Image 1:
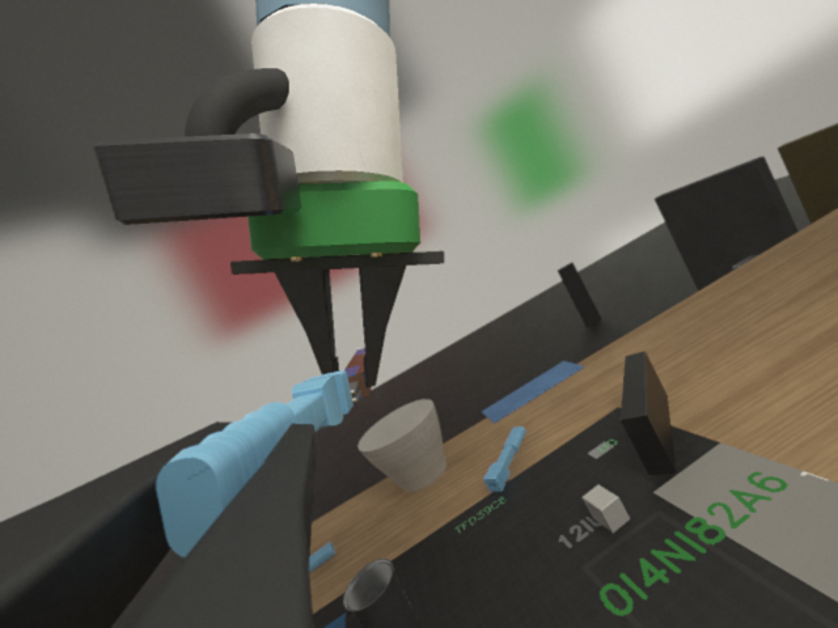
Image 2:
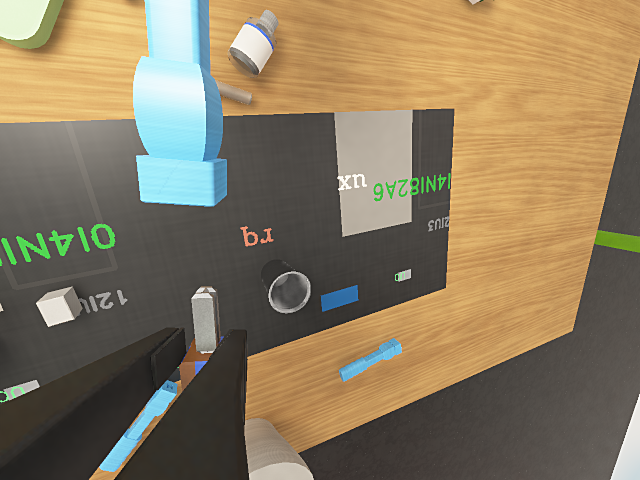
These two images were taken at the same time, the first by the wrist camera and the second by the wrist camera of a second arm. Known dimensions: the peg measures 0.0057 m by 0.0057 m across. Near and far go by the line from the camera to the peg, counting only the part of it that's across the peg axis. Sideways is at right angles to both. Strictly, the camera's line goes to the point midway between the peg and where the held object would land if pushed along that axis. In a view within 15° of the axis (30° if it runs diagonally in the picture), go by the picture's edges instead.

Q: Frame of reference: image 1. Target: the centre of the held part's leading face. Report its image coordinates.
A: (331, 392)
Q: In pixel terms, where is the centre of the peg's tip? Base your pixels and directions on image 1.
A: (349, 397)
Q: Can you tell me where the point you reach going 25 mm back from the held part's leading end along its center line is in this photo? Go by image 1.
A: (312, 408)
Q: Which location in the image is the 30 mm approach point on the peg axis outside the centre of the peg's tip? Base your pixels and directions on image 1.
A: (340, 419)
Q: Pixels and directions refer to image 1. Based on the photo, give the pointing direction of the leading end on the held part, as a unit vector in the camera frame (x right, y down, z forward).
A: [0.01, 0.01, 1.00]
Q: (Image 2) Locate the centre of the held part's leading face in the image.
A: (188, 198)
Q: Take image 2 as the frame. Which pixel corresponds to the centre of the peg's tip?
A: (204, 289)
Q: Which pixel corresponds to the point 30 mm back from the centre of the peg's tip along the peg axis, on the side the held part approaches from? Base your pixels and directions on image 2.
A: (195, 184)
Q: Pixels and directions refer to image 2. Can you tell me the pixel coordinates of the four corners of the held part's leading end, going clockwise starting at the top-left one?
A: (138, 202), (167, 190), (227, 195), (214, 207)
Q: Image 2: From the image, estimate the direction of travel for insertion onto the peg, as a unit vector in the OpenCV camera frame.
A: [-0.02, 0.97, 0.24]
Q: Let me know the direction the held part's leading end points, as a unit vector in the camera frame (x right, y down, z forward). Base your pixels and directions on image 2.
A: [-0.10, 0.95, 0.31]
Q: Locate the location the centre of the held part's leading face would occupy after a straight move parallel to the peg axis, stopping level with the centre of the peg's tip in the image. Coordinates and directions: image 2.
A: (198, 307)
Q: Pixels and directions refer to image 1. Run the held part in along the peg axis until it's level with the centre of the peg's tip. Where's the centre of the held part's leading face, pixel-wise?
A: (341, 376)
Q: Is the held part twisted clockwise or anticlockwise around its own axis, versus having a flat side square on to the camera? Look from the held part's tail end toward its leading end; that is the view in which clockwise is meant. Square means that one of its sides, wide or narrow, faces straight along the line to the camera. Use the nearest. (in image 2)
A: clockwise
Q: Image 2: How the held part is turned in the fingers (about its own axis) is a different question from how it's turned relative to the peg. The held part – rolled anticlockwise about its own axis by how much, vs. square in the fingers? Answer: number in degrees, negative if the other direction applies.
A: 14
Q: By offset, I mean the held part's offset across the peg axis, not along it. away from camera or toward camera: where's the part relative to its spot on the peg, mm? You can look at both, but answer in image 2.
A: toward camera, 11 mm
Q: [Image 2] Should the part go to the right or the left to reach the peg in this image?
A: The right
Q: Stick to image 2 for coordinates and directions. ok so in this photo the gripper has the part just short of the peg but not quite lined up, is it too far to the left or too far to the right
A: too far to the left
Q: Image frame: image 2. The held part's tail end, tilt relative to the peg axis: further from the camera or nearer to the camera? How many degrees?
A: 5° nearer
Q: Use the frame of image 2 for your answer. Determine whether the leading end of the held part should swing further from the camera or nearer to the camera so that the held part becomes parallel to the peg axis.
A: nearer
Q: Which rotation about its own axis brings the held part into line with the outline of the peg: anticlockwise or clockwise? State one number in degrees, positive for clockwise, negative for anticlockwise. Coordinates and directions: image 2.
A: 0
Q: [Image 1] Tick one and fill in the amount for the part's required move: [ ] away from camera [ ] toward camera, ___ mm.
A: Away from camera, 7 mm
